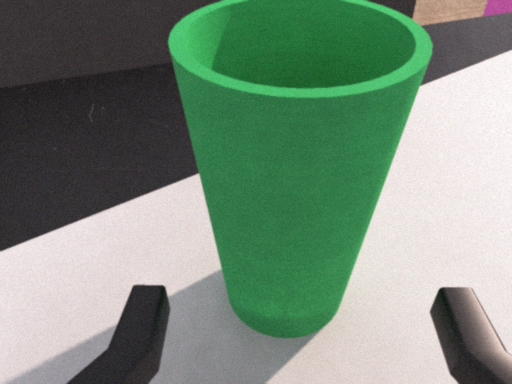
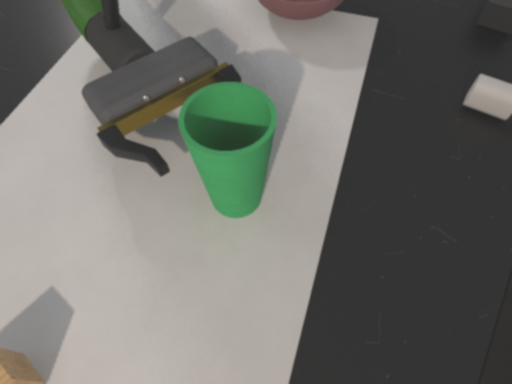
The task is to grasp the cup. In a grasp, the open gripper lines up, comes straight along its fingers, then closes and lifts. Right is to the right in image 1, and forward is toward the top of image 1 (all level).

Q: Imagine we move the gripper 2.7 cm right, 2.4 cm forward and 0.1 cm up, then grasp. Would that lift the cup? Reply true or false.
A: false

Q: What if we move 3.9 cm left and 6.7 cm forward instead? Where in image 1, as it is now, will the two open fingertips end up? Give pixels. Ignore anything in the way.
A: [90, 150] and [275, 151]
